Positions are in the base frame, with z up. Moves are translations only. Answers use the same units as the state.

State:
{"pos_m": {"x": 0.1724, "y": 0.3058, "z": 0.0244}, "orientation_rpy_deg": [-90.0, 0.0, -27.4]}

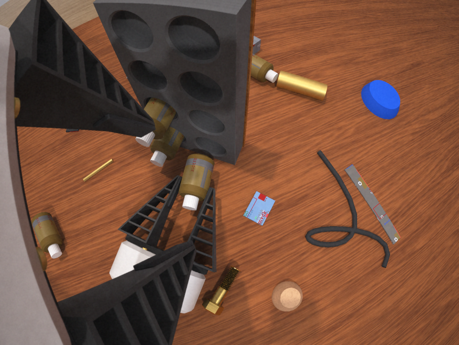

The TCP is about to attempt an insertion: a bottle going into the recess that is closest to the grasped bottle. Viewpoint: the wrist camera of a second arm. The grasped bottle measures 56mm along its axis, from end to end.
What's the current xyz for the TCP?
{"x": 0.1724, "y": 0.3058, "z": 0.0244}
